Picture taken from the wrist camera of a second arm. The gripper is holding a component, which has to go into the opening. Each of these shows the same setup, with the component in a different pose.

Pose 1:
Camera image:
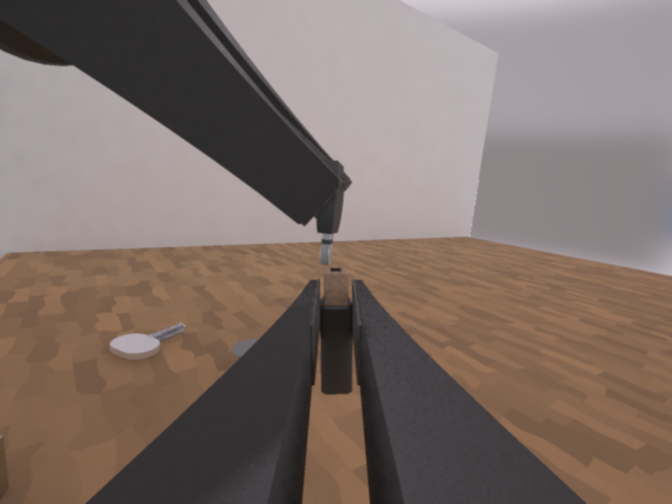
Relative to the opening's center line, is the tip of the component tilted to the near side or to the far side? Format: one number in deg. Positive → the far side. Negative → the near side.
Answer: -3
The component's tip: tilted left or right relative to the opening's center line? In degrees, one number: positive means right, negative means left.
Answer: -5
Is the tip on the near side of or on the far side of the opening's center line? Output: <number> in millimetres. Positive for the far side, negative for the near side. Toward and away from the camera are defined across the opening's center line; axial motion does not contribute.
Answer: -5.7
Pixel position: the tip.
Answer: [325, 263]
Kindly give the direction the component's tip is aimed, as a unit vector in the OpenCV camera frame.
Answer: [-0.09, 0.99, 0.11]

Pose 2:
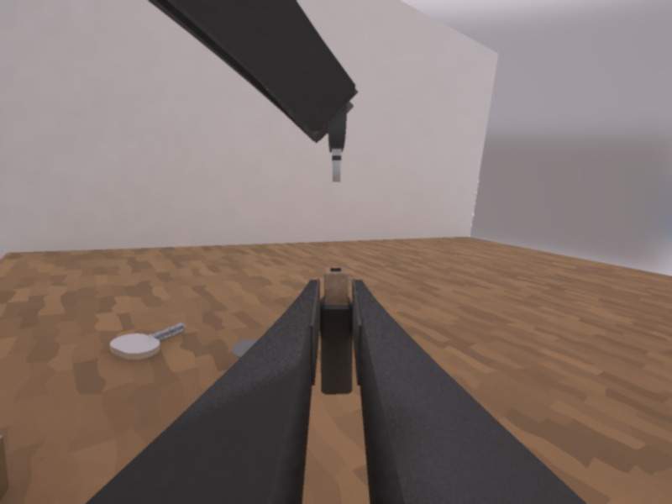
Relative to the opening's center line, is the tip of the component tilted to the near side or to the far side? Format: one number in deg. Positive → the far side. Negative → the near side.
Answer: 0
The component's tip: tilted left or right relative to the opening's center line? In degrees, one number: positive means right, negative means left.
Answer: 0
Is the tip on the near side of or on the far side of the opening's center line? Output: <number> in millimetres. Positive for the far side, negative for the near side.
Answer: 0.0
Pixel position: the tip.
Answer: [336, 181]
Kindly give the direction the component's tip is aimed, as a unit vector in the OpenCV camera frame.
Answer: [0.00, 0.99, 0.15]

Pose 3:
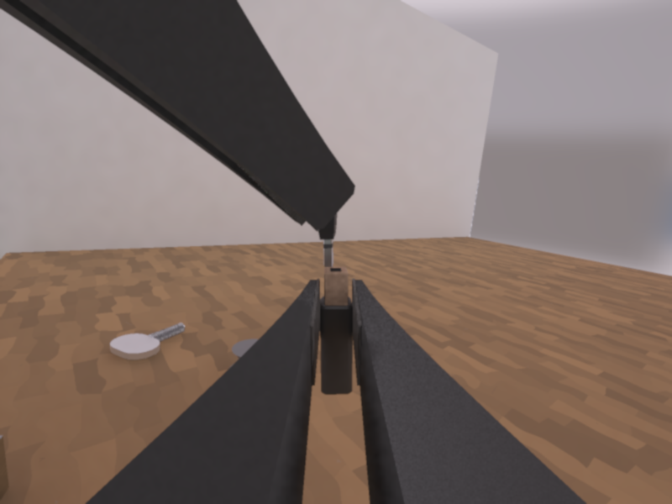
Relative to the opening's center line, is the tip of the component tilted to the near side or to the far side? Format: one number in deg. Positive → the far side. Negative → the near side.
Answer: 3
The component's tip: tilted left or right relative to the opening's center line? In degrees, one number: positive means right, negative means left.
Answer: 1
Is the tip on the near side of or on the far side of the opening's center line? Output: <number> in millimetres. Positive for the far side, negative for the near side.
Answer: 0.2
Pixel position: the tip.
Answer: [328, 265]
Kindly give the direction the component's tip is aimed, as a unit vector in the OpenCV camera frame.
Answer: [0.02, 0.98, 0.21]

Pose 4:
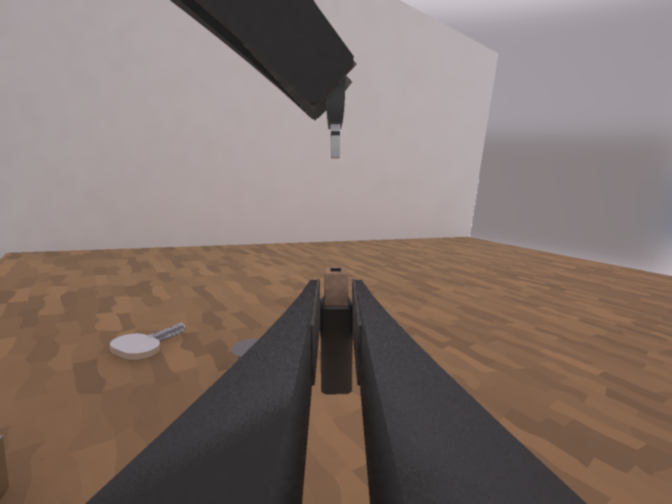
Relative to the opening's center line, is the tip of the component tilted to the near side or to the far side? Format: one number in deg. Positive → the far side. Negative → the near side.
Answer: 0
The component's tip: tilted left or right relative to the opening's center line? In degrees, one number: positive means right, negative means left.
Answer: 0
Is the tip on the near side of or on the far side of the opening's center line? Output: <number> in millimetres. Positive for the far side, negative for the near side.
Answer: 0.0
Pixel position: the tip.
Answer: [335, 158]
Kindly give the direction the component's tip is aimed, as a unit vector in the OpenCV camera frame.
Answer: [0.00, 0.99, 0.16]
